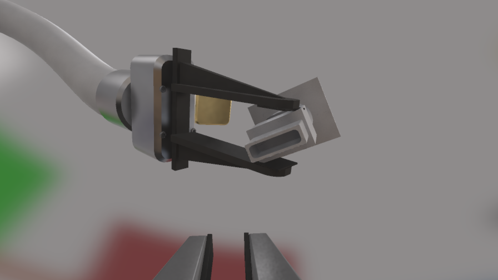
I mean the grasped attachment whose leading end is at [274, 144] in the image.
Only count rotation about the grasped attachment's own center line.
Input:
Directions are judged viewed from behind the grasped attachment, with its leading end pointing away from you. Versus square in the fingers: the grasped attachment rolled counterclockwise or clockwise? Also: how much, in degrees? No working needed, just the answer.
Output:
29 degrees clockwise
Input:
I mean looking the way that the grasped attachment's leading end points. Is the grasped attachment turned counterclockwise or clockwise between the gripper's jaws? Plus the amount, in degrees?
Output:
29 degrees clockwise
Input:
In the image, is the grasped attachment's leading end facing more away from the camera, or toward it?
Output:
toward
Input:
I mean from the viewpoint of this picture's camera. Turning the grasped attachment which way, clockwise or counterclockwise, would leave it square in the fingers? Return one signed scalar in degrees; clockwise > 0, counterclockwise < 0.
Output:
+29
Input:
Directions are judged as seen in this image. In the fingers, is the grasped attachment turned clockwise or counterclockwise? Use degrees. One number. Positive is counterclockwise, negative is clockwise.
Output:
+29
